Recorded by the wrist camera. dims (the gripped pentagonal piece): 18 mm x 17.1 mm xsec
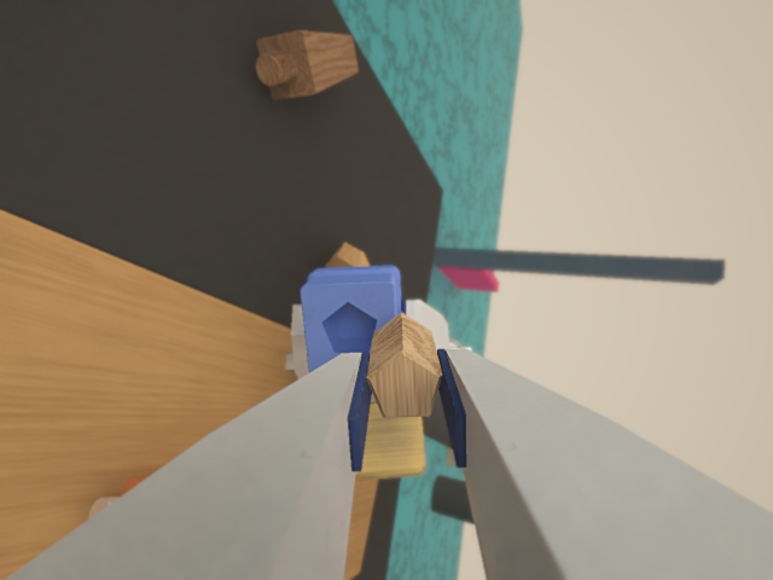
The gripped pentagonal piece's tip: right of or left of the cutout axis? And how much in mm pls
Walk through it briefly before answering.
Tip at (402, 340), cutout at (350, 330)
Gap along the axis ≈ 8.5 mm
Pushed straight in, it lands at (403, 331)
Its miss has a component of 52.0 px right
Scale that way ≈ 2.98 px/mm
Offset = 52.0 / 2.98 = 17.4 mm
Answer: 17.4 mm right

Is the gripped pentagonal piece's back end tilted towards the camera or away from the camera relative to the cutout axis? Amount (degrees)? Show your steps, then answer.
Tip at (402, 340)
30 mm back along its center line: (404, 382)
If it were straight, that would be at (402, 384)
The difference has a component of 3.2 px towards the camera
At about 3.84 px/mm, that's 3.2 / 3.84 = 0.8 mm
Its back end leans asin(0.8 / 30) = 2° that way, so its tip points away from the camera
Answer: 2° towards

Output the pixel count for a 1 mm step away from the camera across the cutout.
2.8

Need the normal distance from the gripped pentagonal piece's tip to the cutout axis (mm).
17.8
